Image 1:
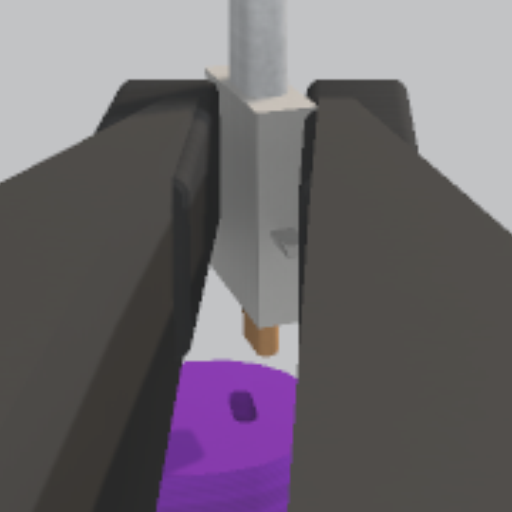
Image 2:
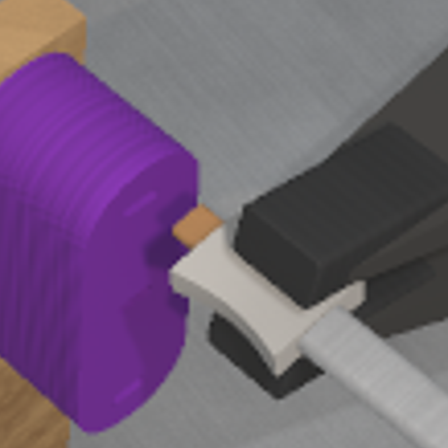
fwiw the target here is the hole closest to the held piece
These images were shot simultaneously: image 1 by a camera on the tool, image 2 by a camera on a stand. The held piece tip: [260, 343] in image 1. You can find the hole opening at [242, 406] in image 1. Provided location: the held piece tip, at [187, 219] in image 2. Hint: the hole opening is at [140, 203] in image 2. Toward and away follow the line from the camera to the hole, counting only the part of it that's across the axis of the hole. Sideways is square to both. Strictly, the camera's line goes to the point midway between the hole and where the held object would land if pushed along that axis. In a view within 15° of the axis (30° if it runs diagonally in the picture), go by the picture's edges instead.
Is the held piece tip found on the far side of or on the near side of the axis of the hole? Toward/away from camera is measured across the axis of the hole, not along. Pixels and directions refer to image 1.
Near side
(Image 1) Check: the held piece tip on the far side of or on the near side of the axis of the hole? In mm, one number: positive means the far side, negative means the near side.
-2
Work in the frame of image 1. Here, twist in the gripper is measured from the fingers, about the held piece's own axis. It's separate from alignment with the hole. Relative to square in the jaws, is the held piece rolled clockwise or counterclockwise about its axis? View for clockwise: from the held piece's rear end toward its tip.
Counterclockwise
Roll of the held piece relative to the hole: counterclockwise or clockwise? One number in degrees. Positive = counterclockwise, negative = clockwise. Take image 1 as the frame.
9
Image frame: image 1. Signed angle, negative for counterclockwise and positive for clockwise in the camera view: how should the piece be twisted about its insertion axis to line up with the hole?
9°
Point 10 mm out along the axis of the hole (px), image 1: [241, 314]
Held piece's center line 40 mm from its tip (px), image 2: [387, 383]
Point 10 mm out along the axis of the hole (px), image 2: [187, 242]
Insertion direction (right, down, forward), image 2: [-0.63, -0.53, 0.56]
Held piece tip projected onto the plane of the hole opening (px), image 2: [151, 189]
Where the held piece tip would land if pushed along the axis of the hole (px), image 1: [261, 414]
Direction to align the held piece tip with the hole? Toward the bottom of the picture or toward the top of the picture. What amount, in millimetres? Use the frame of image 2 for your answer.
Down, 3 mm
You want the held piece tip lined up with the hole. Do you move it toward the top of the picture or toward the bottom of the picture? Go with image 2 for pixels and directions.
Down
